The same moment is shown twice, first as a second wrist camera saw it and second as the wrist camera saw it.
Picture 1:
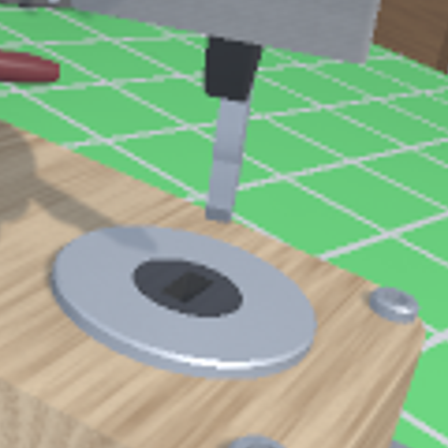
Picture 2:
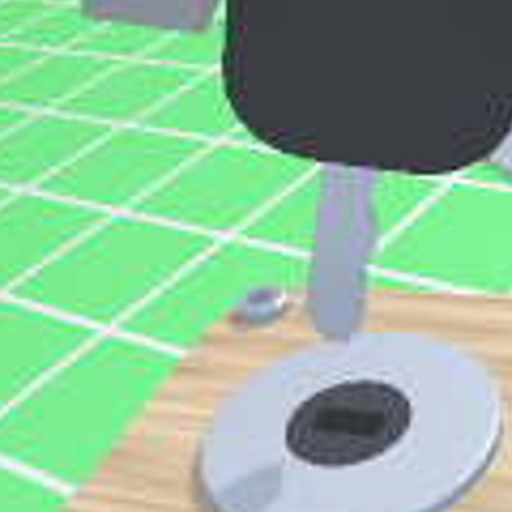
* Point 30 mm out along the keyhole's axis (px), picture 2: (276, 154)
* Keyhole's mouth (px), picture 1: (187, 286)
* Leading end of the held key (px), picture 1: (219, 215)
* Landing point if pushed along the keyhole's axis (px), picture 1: (197, 293)
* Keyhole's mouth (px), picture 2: (348, 422)
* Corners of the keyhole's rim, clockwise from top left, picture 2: (321, 407), (388, 414), (375, 437), (307, 429)

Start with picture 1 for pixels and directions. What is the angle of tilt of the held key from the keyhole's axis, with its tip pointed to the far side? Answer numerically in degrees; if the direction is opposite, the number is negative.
19

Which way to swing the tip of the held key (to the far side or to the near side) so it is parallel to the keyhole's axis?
Near side
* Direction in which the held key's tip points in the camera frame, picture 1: [-0.12, 0.84, 0.53]
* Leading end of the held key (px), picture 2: (337, 332)
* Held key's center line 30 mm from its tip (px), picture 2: (375, 59)

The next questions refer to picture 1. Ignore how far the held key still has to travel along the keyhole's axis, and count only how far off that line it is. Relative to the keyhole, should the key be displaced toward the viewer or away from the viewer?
Away from the viewer

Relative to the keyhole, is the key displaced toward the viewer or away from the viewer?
Toward the viewer
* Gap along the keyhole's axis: 9.7 mm
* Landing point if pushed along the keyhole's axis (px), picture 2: (358, 412)

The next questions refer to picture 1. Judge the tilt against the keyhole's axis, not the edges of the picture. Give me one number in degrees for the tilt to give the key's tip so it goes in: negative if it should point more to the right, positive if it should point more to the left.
+6°

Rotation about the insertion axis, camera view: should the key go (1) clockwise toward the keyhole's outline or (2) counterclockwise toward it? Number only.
1

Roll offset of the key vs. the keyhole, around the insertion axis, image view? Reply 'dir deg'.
ccw 18
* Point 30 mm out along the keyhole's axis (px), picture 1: (256, 35)

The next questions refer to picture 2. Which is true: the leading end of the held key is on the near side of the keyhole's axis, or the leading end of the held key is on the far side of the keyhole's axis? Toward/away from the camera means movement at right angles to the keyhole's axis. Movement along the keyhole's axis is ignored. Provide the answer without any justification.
Far side

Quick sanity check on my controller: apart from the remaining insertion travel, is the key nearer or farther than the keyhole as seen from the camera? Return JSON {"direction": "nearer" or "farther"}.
{"direction": "farther"}
